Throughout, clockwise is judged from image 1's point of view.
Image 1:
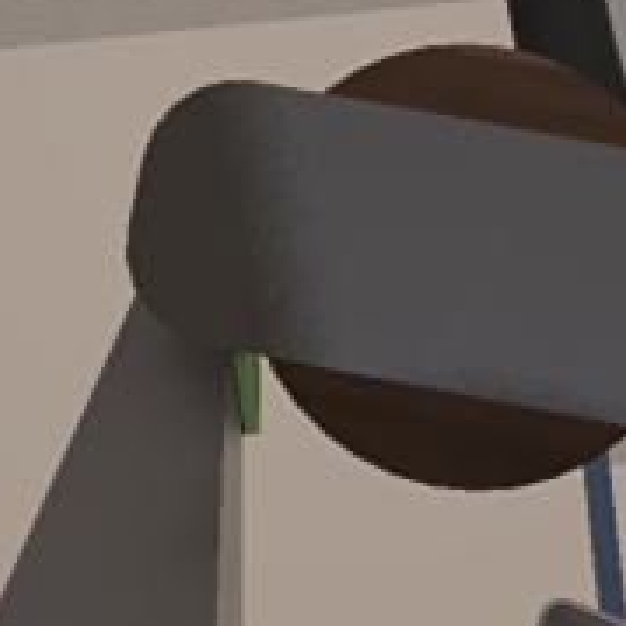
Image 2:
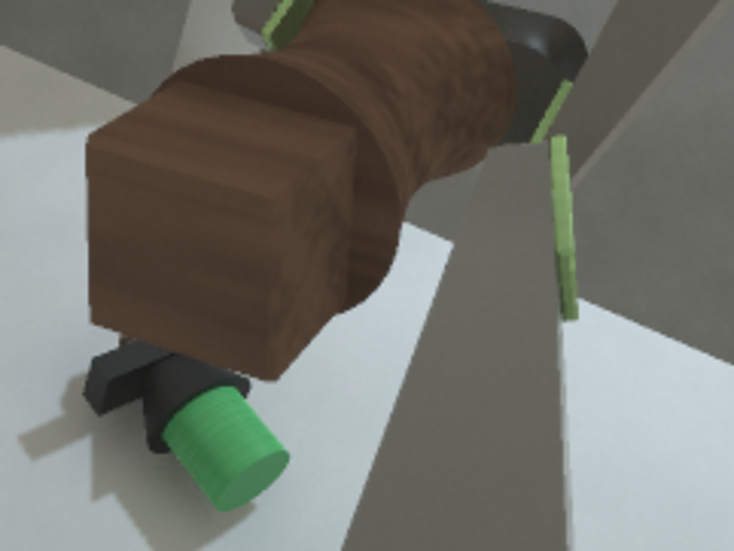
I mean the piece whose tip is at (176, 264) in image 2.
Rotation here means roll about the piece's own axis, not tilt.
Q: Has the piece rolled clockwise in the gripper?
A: Yes
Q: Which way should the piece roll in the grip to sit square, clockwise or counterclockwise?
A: Counterclockwise
